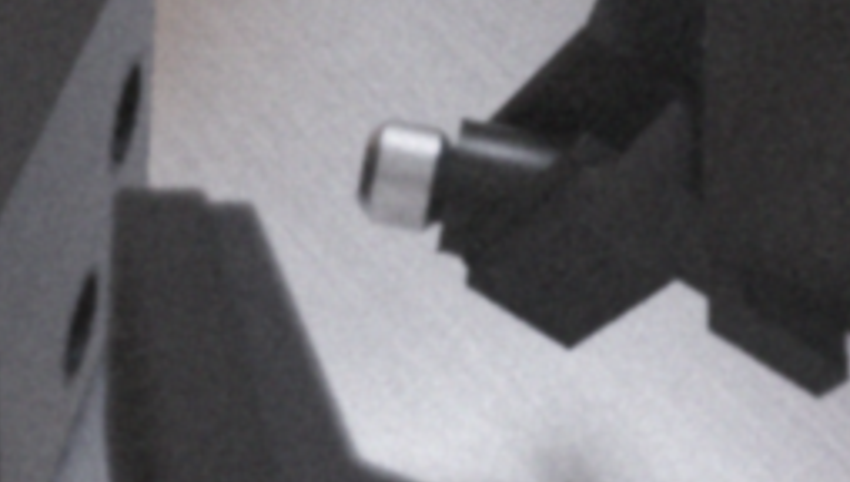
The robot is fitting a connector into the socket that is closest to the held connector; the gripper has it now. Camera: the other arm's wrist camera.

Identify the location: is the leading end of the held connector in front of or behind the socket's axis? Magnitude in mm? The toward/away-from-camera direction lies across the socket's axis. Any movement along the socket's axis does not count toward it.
Unclear from this view: somewhere between 11.0 mm in front and 2.0 mm behind. A closer look or another angle would help.
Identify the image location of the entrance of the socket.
(126,114)
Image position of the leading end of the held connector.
(363,165)
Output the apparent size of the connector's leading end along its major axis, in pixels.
75 px
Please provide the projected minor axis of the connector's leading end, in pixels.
4 px
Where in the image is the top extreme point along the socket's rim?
(137,63)
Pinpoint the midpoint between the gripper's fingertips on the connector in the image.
(529,225)
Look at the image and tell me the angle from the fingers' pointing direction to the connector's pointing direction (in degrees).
63°
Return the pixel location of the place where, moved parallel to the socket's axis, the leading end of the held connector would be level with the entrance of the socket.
(126,114)
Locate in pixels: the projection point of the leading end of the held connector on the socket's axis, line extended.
(363,165)
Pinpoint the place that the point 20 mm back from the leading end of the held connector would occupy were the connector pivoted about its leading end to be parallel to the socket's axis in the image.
(485,192)
